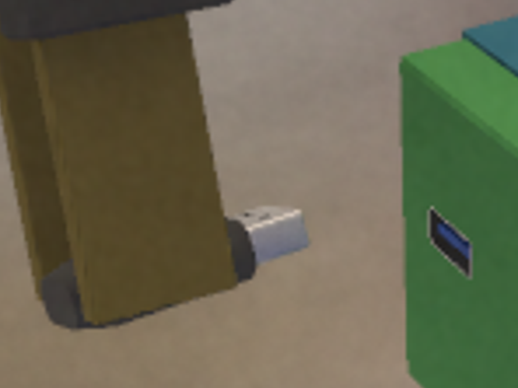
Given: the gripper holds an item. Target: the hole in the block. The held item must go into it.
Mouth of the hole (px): [450, 242]
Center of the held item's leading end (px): [287, 226]
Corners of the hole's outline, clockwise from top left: [430, 207], [471, 244], [471, 278], [430, 241]
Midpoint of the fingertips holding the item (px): [135, 294]
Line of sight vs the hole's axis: 65°
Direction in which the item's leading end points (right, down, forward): [0.81, -0.27, 0.52]
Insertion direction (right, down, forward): [0.85, -0.25, 0.47]
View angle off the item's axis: 66°
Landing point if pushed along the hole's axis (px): [436, 181]

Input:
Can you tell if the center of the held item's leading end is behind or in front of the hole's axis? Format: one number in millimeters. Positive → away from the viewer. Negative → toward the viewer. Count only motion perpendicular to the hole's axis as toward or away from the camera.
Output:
-2

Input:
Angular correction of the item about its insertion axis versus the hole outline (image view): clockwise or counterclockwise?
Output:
clockwise

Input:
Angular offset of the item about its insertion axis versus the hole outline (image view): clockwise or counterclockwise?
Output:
counterclockwise

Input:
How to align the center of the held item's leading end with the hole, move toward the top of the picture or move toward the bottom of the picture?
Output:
Down

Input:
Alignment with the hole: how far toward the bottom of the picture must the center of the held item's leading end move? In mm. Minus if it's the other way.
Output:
11

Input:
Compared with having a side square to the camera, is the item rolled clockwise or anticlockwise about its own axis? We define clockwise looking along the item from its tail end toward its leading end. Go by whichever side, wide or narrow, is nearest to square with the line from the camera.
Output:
Clockwise
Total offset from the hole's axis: 11 mm
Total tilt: 4°
